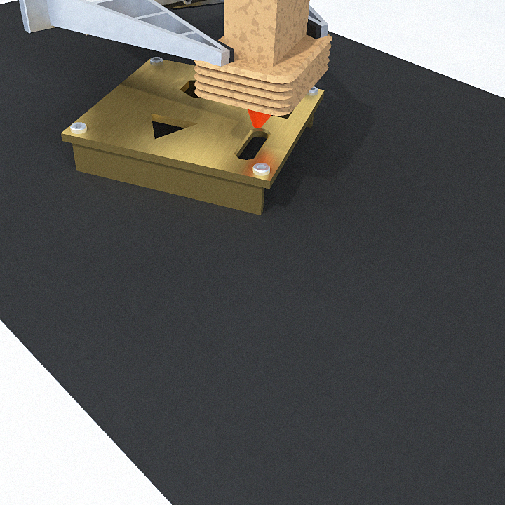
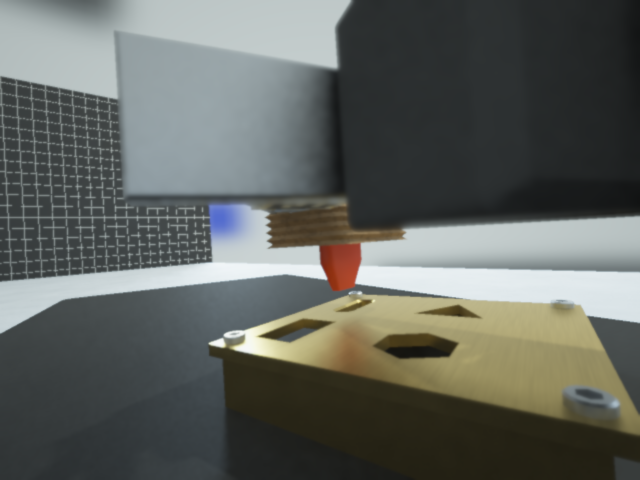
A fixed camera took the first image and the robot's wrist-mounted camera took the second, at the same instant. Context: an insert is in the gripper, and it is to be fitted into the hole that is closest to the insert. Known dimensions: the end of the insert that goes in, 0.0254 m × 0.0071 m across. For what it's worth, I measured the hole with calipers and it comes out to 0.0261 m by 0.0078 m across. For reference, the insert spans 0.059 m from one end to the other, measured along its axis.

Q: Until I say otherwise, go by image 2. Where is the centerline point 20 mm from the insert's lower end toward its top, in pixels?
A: [340, 241]
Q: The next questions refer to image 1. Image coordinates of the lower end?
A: [261, 120]
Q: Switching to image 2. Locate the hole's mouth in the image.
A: [355, 305]
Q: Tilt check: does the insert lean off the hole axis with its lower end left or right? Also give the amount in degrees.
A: 0 deg
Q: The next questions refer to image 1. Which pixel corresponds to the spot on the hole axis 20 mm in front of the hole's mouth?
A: [255, 100]
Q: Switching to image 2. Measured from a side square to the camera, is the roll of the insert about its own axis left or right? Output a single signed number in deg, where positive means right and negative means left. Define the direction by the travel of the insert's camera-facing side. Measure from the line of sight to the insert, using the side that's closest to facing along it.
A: -36
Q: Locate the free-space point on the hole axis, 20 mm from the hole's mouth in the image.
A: [351, 259]
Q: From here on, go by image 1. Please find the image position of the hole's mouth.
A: [252, 143]
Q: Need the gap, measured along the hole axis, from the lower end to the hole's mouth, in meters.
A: 0.008
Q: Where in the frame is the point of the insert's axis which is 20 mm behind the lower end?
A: [264, 76]
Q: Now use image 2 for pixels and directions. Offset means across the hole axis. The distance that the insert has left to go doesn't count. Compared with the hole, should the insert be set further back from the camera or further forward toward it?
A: Further back
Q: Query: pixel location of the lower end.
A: [343, 288]
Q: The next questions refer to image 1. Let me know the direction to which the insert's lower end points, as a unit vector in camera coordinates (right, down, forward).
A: [-0.04, 0.76, 0.65]
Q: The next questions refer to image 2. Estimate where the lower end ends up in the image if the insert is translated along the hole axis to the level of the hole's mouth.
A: [345, 307]
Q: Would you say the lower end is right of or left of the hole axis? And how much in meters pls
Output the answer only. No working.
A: 0.004 m left
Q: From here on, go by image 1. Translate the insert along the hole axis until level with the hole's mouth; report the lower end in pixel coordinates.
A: [260, 137]
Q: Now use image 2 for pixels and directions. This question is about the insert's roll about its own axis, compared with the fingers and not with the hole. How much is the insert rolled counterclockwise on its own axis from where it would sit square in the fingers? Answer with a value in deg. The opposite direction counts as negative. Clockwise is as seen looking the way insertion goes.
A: 28
